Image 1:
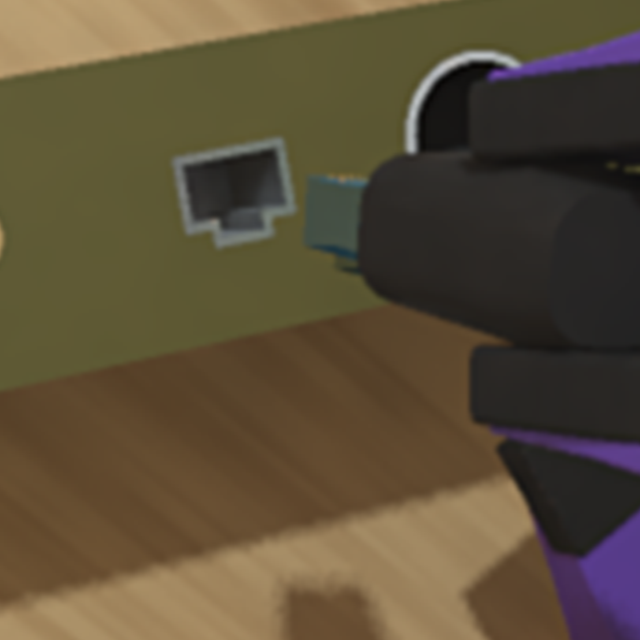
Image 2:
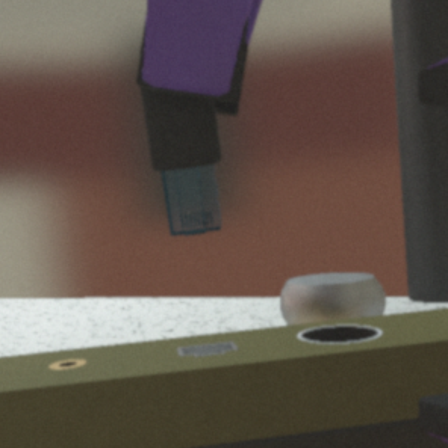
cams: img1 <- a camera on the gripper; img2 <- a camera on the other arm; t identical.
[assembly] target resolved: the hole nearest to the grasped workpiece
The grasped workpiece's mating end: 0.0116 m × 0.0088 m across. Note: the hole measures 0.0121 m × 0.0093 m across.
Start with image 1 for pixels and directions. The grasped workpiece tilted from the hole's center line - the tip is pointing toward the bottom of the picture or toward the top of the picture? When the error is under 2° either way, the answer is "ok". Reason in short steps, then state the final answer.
Tip at (359, 211)
30 mm back along its center line: (536, 249)
If it were straight, that would be at (552, 201)
The difference has a component of 46.6 px toward the bottom of the picture
At about 12.95 px/mm, that's 46.6 / 12.95 = 3.6 mm
Its back end leans asin(3.6 / 30) = 7° that way, so its tip points toward the top of the picture
Answer: Up
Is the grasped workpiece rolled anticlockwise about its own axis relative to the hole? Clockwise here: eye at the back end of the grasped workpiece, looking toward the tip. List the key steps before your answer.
Across its tip, its midline runs from (357, 256) to (362, 166)
Matched to the hole, that would run from (365, 255) to (354, 167)
So it's rolled about 11° clockwise
Answer: No
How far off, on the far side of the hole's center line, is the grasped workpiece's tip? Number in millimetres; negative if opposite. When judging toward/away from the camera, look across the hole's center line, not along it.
0.1
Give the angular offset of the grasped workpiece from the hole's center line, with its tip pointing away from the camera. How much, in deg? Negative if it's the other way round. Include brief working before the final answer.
If it were straight, the grasped workpiece would be seen about 29° from end-on
It's seen about 27° from end-on
Its back end leans 29 - 27 = 2° nearer to the camera, so its tip points further from the camera
Answer: 2
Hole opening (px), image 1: (234, 185)
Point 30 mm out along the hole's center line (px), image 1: (363, 171)
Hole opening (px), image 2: (207, 348)
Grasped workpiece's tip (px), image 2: (196, 231)
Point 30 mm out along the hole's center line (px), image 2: (196, 224)
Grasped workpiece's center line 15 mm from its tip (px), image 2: (187, 166)
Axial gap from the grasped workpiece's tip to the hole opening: 28.6 mm
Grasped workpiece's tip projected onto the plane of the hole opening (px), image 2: (207, 352)
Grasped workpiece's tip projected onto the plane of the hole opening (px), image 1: (238, 218)
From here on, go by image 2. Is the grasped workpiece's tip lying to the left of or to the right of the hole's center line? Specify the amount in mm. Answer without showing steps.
0.1 mm right
